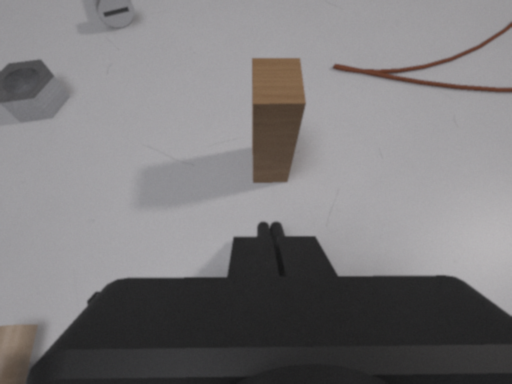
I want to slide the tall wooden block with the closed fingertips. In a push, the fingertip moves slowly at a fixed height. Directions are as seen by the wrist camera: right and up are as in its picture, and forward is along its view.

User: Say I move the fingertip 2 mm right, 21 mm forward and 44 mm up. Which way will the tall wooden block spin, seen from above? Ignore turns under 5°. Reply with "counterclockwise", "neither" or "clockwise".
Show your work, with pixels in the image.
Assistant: The push goes from (269, 238) to (270, 164).
In the image, it goes mostly up.
The center of mass is at (272, 130). Projected to the push's height, it's at (270, 154).
The push's line passes through the center of mass.
Pushing up, through the center of mass, slides it with almost no turn.
Answer: neither
